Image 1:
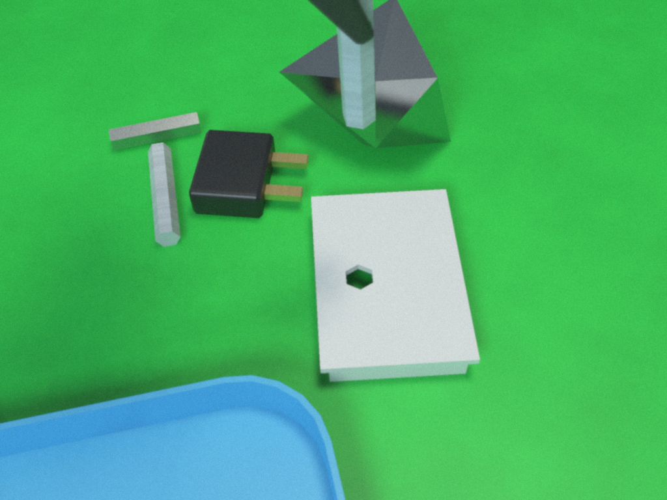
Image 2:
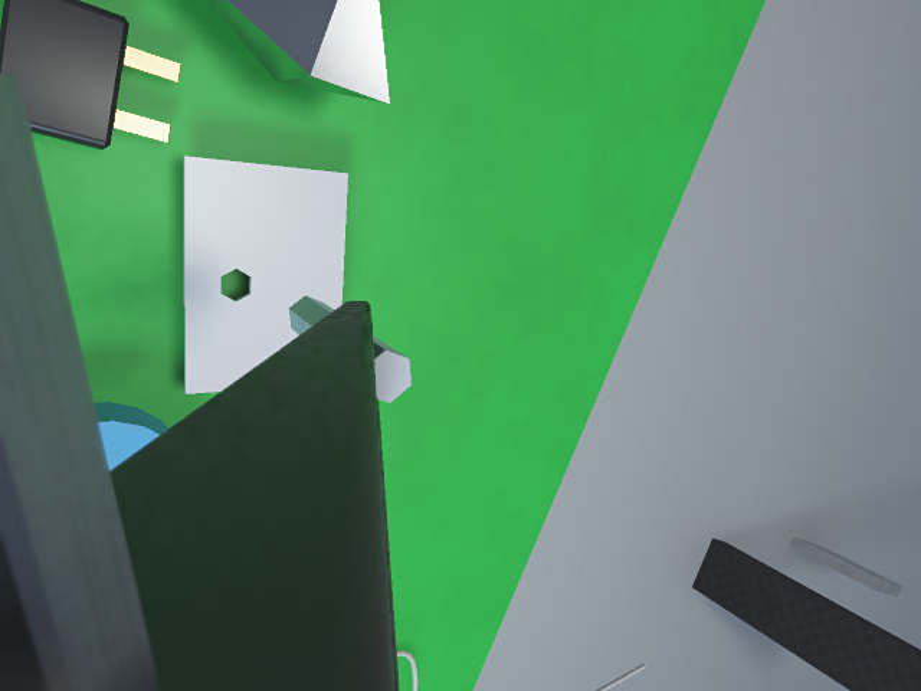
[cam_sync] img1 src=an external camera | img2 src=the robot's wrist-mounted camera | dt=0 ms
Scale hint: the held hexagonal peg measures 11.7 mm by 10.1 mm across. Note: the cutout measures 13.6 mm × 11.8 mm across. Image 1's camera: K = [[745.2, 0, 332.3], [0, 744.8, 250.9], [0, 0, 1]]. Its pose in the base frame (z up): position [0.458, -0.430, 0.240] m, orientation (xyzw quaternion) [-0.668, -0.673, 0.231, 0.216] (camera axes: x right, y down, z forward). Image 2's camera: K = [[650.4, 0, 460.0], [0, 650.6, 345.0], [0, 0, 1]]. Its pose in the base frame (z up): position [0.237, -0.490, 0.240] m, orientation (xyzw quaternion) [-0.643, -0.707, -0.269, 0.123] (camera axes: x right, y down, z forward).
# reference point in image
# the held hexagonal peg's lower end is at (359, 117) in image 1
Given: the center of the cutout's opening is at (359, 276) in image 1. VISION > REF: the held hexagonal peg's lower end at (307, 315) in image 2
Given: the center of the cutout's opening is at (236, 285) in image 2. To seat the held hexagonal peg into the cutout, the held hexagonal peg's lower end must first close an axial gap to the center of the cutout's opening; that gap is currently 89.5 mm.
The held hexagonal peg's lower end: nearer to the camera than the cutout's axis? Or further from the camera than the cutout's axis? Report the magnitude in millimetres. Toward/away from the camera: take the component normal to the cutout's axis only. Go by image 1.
4.4 mm further
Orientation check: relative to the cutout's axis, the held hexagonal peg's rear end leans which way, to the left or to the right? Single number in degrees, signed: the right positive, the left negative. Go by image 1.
-2.5
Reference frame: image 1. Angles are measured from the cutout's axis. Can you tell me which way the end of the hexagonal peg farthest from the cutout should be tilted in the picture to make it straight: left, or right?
Right
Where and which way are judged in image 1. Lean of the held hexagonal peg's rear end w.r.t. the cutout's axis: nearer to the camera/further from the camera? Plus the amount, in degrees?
1.9° nearer
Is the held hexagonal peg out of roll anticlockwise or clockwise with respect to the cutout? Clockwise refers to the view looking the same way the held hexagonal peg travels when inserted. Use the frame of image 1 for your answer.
Anticlockwise
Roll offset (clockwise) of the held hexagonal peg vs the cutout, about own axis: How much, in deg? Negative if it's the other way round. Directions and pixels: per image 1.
-9.1
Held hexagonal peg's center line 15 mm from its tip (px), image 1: (357, 84)
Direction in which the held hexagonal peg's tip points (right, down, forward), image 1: [0.06, 0.57, 0.82]
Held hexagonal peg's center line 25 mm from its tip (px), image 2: (335, 336)
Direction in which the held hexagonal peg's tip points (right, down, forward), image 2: [-0.48, -0.25, 0.84]
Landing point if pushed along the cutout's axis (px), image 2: (234, 273)
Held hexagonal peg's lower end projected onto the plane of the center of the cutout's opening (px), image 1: (357, 268)
